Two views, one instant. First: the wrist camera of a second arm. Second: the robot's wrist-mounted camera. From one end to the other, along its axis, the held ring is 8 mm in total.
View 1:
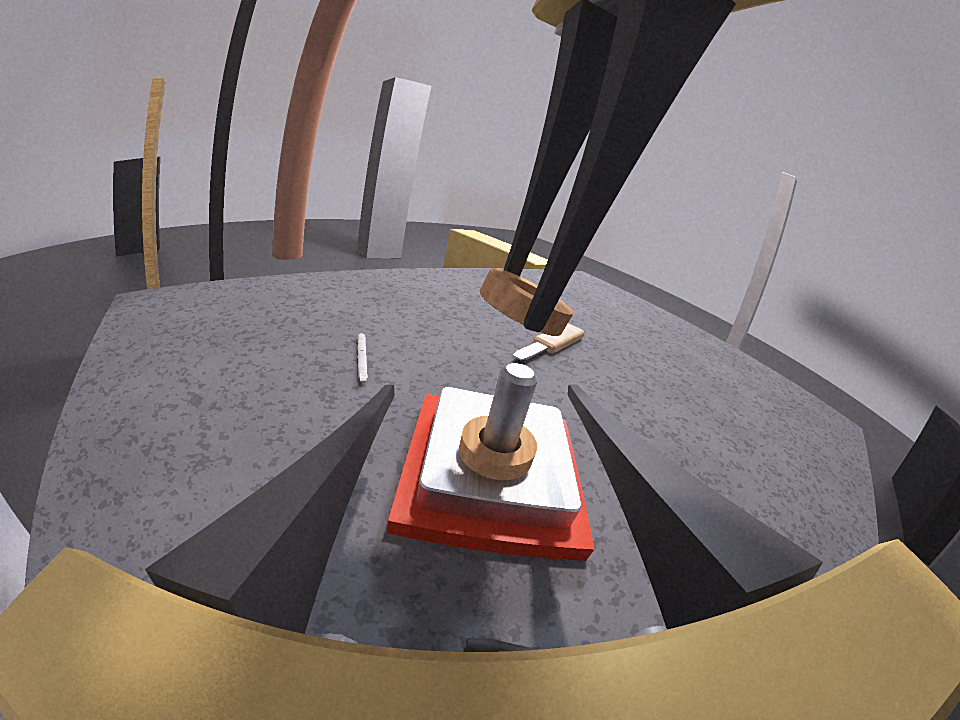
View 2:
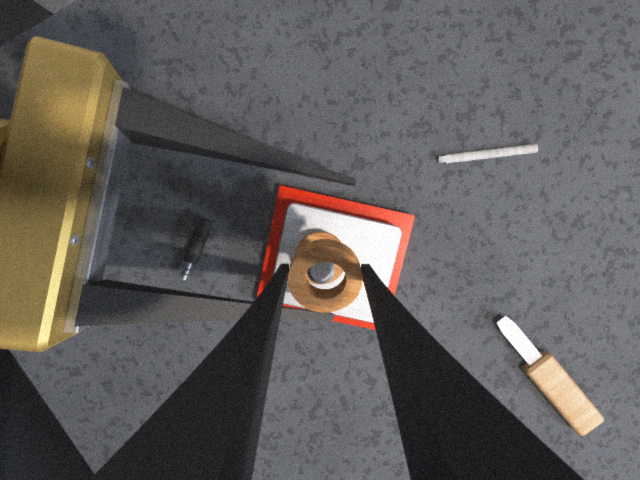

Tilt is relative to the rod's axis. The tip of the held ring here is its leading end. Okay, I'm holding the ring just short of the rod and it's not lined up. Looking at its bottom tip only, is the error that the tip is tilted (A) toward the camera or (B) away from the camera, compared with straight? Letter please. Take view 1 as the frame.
A

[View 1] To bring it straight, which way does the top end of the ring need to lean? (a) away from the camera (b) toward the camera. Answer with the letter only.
b

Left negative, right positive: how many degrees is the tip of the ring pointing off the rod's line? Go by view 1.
-13.5°

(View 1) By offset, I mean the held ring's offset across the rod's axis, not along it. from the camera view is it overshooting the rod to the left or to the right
to the left
